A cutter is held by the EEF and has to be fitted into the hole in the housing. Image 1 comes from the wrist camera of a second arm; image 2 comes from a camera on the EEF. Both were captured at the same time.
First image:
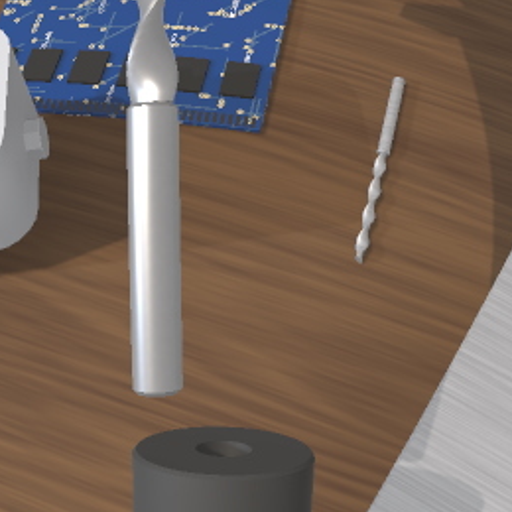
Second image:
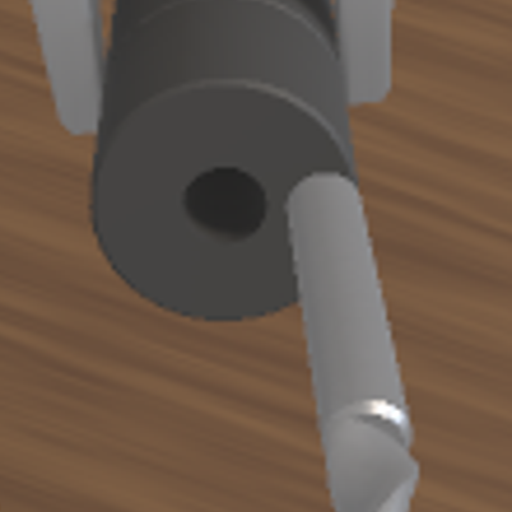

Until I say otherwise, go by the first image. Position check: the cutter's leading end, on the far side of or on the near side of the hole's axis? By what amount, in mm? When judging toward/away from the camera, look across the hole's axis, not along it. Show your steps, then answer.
The first image: leading end at (157, 393), hole at (223, 448)
The second image: leading end at (323, 203), hole at (224, 205)
Let g be the gap along the axis, d the offset away from the first image's camera, and s the offset to the right in the first image
s ≈ -6.9 mm
In the first image it looks 5.4 mm out along the axis: 0.96 g + 0.28 d + 0.01 s = 5.4
In the second image it looks -0.1 mm out along the axis: 0.44 g + 0.9 d + 0.05 s = -0.1
Solving: g = 6.6 mm, d = -2.9 mm
Answer: near side, 2.9 mm

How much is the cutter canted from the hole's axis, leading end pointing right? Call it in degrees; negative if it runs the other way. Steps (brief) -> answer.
Leading end at (157, 393)
30 mm back along its center line: (152, 95)
If it were straight, that would be at (162, 94)
The difference has a component of 10.9 px left
At about 10.24 px/mm, that's 10.9 / 10.24 = 1.1 mm
Its tail end leans asin(1.1 / 30) = 2° that way, so its leading end points right
Answer: 2

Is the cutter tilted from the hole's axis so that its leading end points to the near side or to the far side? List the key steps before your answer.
If it were straight, the cutter would be seen about 78° from end-on
It's seen about 79° from end-on
Its tail end leans 79 - 78 = 1° to the far side, so its leading end points to the near side
Answer: near side
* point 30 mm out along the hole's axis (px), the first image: (231, 163)
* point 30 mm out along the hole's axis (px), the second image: (227, 429)
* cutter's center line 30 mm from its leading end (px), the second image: (369, 452)
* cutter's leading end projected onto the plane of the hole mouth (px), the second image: (319, 162)
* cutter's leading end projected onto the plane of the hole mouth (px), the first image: (157, 455)

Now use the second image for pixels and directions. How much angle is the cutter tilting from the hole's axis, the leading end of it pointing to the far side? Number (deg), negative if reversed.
-2

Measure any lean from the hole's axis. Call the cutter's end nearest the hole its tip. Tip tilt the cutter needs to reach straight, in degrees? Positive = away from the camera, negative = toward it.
+2°
